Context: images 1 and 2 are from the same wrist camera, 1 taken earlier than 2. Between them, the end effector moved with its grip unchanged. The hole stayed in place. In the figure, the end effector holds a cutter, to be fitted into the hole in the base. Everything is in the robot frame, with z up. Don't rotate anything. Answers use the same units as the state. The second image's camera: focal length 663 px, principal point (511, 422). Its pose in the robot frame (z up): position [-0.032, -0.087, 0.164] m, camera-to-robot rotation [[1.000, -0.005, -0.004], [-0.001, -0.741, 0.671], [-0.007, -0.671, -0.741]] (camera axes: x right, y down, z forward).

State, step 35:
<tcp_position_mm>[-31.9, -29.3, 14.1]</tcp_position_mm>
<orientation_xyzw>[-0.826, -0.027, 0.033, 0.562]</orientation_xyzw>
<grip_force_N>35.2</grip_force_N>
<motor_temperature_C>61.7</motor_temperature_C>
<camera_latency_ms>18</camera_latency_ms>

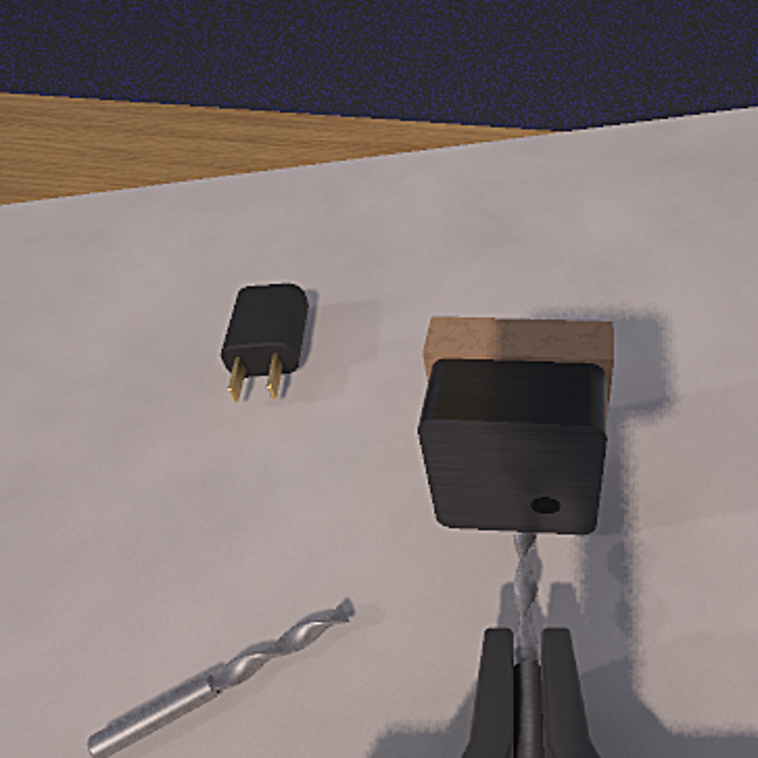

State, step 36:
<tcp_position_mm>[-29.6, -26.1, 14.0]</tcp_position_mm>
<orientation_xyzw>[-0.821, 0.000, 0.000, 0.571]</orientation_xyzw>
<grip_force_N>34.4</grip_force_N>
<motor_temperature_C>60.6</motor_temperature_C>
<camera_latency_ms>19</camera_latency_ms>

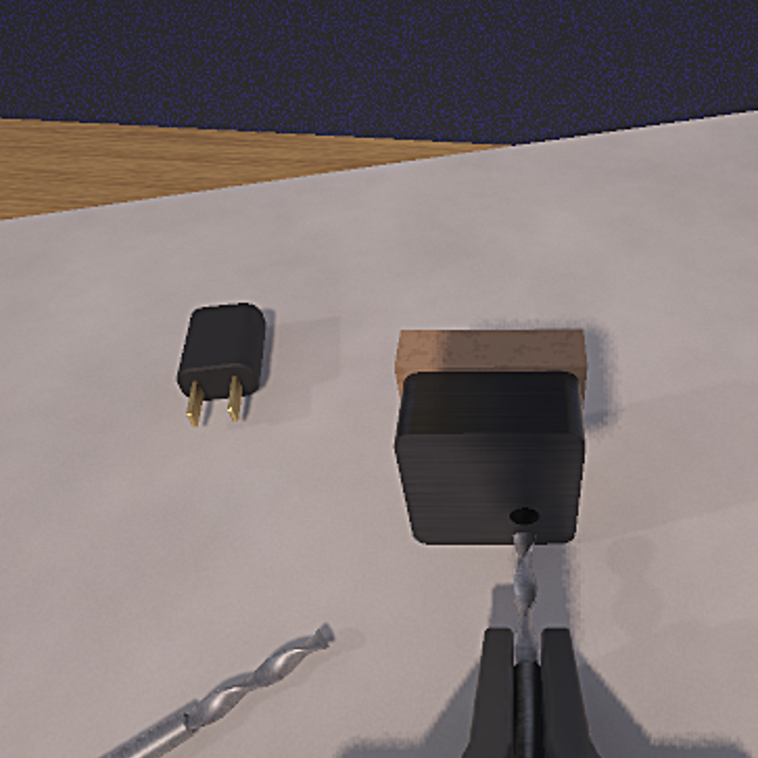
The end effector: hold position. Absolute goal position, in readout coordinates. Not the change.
[-29.6, -26.1, 14.0]

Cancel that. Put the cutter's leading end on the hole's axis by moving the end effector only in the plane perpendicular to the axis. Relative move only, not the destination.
[0.0, 0.0, 0.8]

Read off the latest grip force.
34.4 N
